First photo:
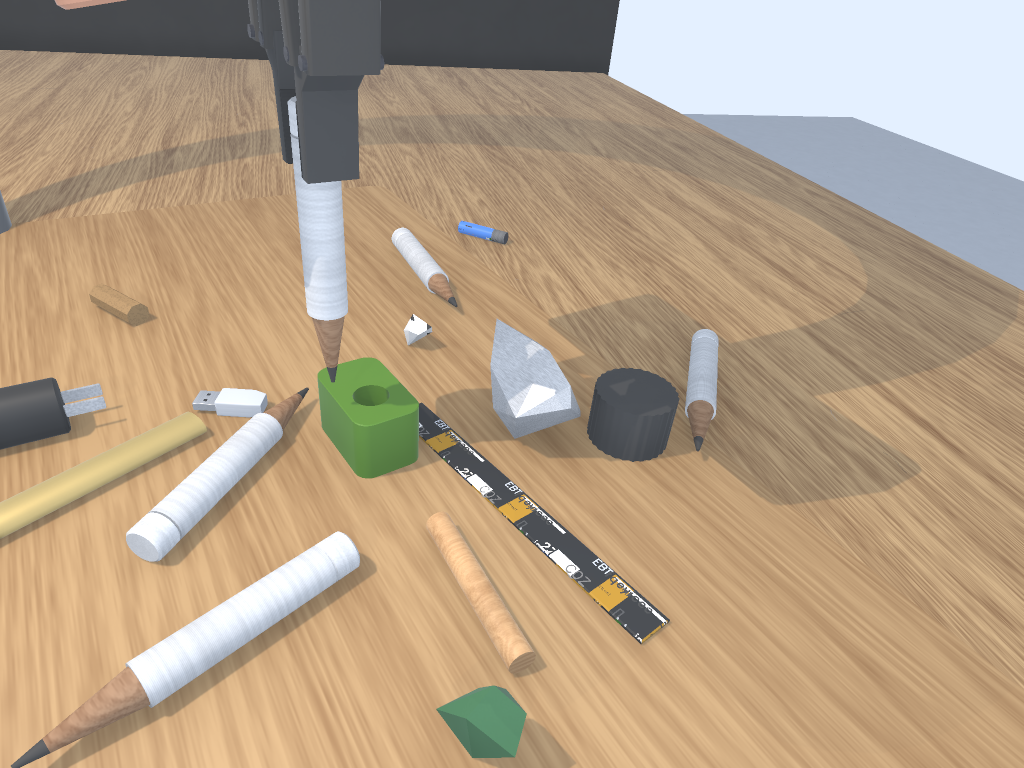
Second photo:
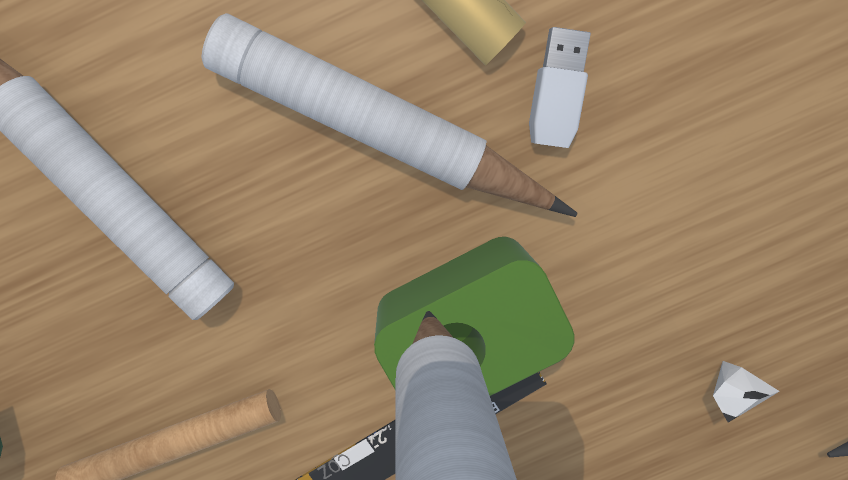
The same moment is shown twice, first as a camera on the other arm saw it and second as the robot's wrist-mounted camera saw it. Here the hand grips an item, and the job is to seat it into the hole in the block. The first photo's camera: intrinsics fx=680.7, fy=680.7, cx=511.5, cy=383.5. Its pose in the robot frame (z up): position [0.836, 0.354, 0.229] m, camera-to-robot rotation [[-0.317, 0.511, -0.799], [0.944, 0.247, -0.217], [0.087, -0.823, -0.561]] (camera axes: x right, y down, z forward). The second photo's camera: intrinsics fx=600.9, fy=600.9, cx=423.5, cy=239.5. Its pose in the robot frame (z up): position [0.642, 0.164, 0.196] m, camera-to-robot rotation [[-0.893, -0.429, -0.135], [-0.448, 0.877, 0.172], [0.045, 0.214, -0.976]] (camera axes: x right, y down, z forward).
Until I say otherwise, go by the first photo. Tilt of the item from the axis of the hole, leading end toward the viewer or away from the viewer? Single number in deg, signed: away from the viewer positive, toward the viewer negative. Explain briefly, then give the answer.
If it were straight, the item would be seen about 56° from end-on
It's seen about 56° from end-on
Its tail end leans 56 - 56 = 0°
Answer: 0

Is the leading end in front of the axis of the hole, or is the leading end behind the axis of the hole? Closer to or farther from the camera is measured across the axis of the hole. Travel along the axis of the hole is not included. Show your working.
The first photo: leading end at (333, 381), hole at (371, 395)
The second photo: leading end at (428, 314), hole at (455, 351)
Let g be the gap along the axis, d the offset away from the first photo's camera, and s the offset to the right in the first photo
s ≈ -17.2 mm
In the first photo it looks 7.0 mm out along the axis: 0.81 g + 0.58 d + 0.02 s = 7.0
In the second photo it looks -4.6 mm across the axis (right is positive): 0.99 d - 0.16 s = -4.6
Solving: g = 14.4 mm, d = -7.4 mm
Answer: In front

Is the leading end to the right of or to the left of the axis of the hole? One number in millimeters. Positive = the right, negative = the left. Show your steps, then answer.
Leading end at (333, 381), hole at (371, 395)
Gap along the axis ≈ 14.3 mm
Pushed straight in, it lands at (334, 406)
Its miss has a component of 36.8 px to the left
Scale that way ≈ 2.14 px/mm
Offset = 36.8 / 2.14 = 17.2 mm
Answer: -17.2
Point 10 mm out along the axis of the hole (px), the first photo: (370, 378)
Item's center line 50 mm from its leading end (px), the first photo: (325, 283)
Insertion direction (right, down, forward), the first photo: [-0.09, 0.82, 0.56]
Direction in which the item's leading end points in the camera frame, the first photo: [-0.09, 0.82, 0.56]
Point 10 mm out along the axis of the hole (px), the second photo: (459, 365)
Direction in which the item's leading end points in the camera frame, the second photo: [-0.05, -0.21, 0.98]
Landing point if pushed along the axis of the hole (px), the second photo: (425, 297)
